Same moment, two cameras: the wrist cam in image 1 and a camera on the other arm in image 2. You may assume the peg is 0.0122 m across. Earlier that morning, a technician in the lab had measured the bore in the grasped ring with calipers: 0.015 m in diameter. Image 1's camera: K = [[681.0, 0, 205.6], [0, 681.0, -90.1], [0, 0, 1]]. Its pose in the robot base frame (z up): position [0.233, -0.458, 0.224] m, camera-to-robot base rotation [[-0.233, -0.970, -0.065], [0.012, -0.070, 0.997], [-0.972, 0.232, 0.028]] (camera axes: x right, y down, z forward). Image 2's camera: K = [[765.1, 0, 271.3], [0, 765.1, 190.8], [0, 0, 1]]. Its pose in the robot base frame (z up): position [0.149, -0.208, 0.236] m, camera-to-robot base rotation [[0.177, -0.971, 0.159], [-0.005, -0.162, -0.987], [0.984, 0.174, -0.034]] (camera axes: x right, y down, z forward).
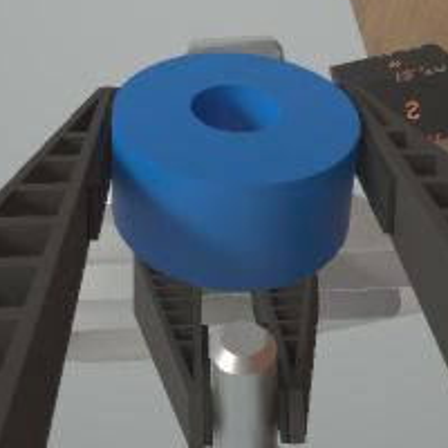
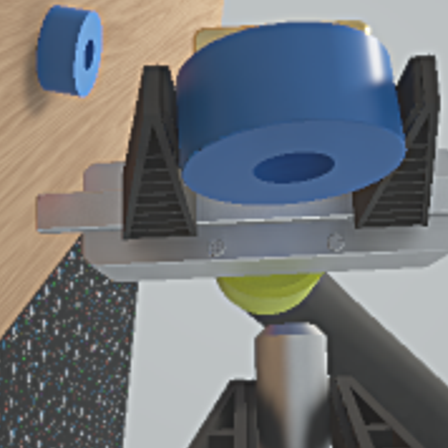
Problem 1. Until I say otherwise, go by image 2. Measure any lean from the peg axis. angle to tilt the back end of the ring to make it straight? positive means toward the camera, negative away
+5°
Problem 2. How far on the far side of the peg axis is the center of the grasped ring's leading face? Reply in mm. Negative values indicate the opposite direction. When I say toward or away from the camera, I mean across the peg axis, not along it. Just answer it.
1.5
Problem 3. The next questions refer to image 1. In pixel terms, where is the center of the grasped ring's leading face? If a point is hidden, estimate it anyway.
[229, 200]
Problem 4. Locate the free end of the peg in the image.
[243, 338]
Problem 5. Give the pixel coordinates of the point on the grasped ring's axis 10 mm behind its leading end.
[232, 149]
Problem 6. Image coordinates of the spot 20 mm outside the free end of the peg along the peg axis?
[241, 237]
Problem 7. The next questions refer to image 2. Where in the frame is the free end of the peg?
[289, 325]
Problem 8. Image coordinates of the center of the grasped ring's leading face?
[293, 168]
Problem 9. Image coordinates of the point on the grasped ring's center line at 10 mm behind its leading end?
[287, 118]
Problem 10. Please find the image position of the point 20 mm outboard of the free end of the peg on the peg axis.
[285, 211]
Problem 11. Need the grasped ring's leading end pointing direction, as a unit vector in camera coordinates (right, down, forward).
[0.10, 0.94, -0.33]
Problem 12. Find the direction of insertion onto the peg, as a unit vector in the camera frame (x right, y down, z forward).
[0.03, 0.97, -0.25]
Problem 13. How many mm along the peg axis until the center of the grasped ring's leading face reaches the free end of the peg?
28.2 mm
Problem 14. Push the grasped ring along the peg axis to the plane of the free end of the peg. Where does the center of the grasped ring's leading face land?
[300, 326]
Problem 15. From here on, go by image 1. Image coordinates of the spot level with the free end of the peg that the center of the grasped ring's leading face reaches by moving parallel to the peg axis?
[233, 344]
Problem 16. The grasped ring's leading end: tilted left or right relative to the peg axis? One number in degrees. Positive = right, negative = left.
-4
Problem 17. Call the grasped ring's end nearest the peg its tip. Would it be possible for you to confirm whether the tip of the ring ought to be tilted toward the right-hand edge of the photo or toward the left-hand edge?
It ought to be tilted toward the right-hand edge.
